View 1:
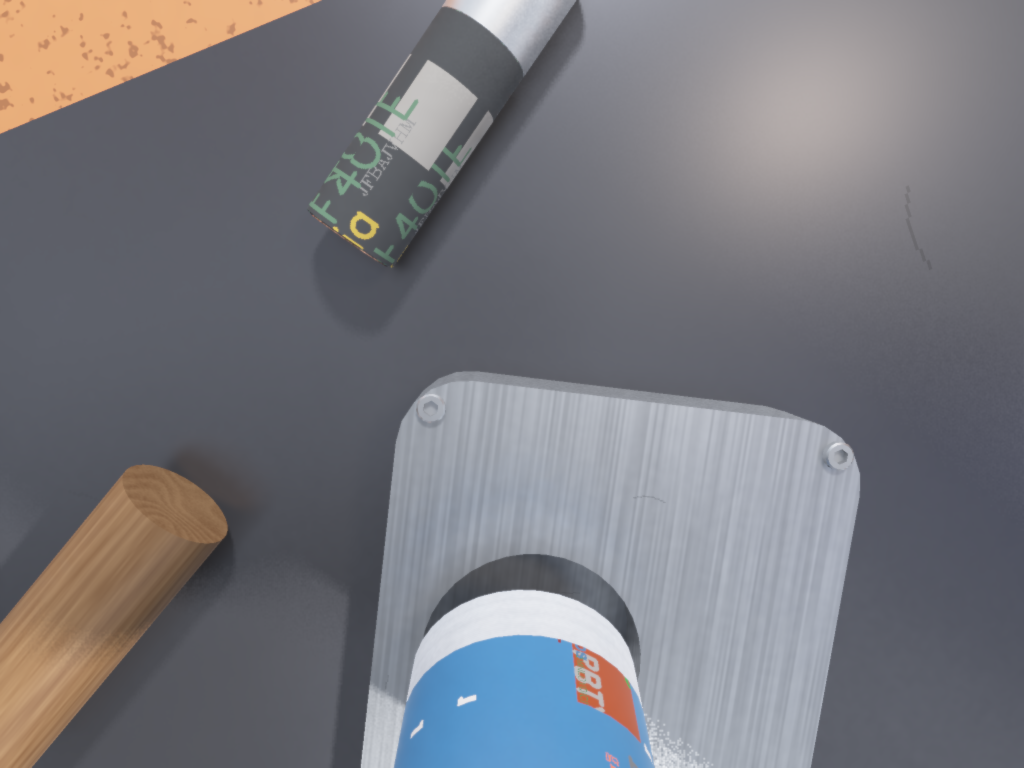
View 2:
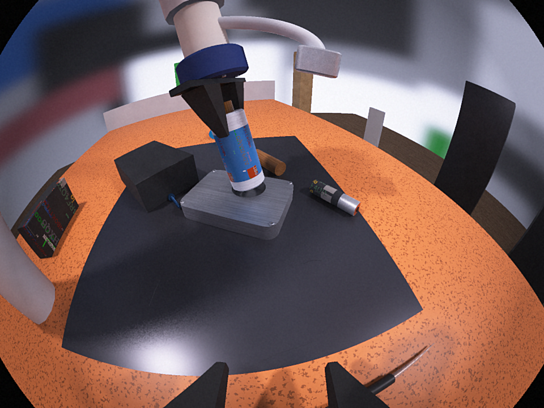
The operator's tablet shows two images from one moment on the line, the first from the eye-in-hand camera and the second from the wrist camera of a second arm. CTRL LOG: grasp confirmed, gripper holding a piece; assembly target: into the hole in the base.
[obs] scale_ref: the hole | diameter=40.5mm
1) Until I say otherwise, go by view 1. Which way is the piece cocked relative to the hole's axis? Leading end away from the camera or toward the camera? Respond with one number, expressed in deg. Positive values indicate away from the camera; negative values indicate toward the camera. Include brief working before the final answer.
If it were straight, the piece would be seen about 29° from end-on
It's seen about 44° from end-on
Its rear end leans 44 - 29 = 15° away from the camera, so its leading end points toward the camera
Answer: -15

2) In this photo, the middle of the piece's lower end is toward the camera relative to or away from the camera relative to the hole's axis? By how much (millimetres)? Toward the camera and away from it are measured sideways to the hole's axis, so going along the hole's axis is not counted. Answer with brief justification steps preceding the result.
View 1: leading end at (523, 673), hole at (530, 660)
View 2: leading end at (248, 183), hole at (248, 187)
Let g be the gap along the axis, d the offset away from view 1's camera, and s the offset to the right in view 1
s ≈ -1.6 mm
In view 1 it looks 1.9 mm out along the axis: 0.46 g + 0.89 d + 0.01 s = 1.9
In view 2 it looks 4.8 mm out along the axis: 0.83 g + 0.13 d - 0.54 s = 4.8
Solving: g = 4.8 mm, d = -0.3 mm
Answer: 0.3 mm toward

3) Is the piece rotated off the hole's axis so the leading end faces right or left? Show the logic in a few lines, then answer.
Leading end at (523, 673)
10 mm back along its center line: (523, 718)
If it were straight, that would be at (526, 704)
The difference has a component of 4.0 px left
At about 6.13 px/mm, that's 4.0 / 6.13 = 0.7 mm
Its rear end leans asin(0.7 / 10) = 4° that way, so its leading end points right
Answer: Right
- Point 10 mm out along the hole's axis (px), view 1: (534, 689)
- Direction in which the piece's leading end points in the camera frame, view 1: [0.01, -0.37, 0.93]
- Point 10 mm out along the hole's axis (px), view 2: (248, 180)
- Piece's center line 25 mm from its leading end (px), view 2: (242, 164)
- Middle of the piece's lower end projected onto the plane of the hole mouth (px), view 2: (249, 186)
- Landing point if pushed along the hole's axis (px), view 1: (522, 659)

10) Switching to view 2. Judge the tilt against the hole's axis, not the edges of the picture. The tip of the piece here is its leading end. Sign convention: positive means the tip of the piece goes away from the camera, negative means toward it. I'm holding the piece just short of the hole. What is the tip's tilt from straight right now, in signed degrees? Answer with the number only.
-7

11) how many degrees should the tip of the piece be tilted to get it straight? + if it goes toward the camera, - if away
-7°
